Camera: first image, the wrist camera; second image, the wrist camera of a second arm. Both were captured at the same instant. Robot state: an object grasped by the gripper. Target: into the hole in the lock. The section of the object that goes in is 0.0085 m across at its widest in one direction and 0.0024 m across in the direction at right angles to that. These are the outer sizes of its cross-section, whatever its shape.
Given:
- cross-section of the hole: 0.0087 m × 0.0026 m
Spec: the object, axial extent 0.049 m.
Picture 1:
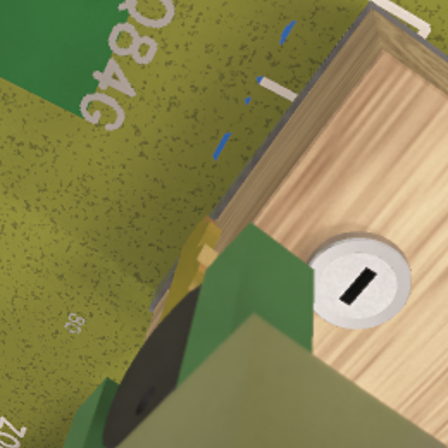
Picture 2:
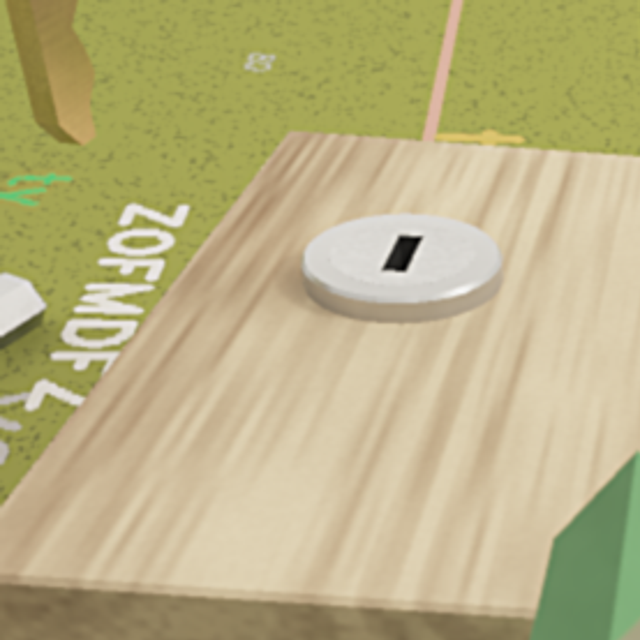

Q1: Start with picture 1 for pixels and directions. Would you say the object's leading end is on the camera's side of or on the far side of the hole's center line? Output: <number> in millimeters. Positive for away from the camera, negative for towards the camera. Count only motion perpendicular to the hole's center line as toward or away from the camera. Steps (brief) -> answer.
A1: Picture 1: tip at (207, 224), hole at (357, 286)
Picture 2: tip at (77, 139), hole at (402, 253)
Let g be the gap along the axis, d the offset away from picture 1's camera, and s the offset to the right in picture 1
s ≈ -26.8 mm
In picture 1 it looks -11.5 mm out along the axis: 0.55 g + 0.82 d + 0.15 s = -11.5
In picture 2 it looks 11.9 mm out along the axis: 0.9 g - 0.41 d + 0.11 s = 11.9
Solving: g = 9.5 mm, d = -15.5 mm
Answer: -15.5
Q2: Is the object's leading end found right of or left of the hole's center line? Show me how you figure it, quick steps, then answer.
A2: Tip at (207, 224), hole at (357, 286)
Gap along the axis ≈ 9.5 mm
Pushed straight in, it lands at (214, 198)
Its miss has a component of 150.7 px left
Scale that way ≈ 5.63 px/mm
Offset = 150.7 / 5.63 = 26.8 mm
Answer: left
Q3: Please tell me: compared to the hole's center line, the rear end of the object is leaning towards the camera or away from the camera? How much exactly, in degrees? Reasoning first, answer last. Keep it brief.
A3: If it were straight, the object would be seen about 30° from end-on
It's seen about 30° from end-on
Its rear end leans 30 - 30 = 0°
Answer: 0°
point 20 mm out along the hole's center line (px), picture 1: (361, 353)
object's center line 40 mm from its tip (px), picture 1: (163, 384)
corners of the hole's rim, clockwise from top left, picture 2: (398, 234), (424, 236), (406, 273), (380, 271)
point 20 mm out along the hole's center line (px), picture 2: (385, 55)
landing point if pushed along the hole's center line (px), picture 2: (98, 229)
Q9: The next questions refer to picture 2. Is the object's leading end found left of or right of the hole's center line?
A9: left
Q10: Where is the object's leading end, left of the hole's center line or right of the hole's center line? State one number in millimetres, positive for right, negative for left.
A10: -28.9
